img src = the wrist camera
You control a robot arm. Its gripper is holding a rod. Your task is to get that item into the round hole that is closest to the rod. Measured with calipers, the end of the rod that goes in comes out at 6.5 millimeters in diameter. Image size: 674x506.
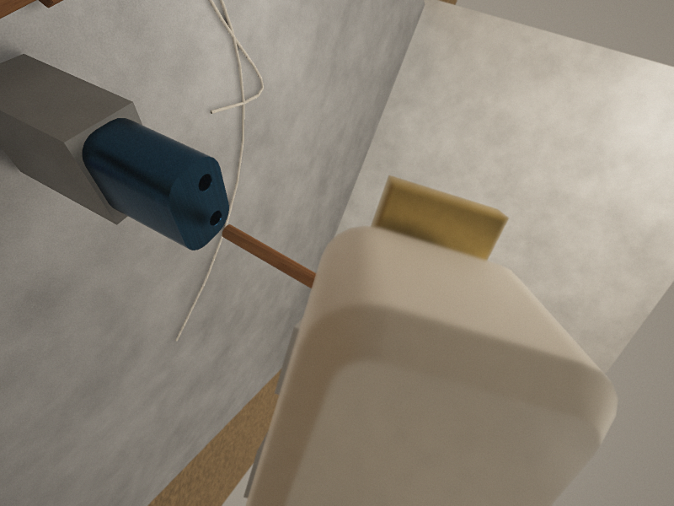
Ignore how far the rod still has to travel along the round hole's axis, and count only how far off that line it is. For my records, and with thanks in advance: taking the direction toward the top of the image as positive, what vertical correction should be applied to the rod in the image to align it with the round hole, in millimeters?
+2.7 mm
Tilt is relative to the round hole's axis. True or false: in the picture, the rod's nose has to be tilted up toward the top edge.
False
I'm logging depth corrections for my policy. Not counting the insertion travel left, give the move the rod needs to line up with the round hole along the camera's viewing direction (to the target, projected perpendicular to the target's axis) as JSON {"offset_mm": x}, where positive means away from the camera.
{"offset_mm": -2.2}
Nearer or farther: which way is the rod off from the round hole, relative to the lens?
Farther
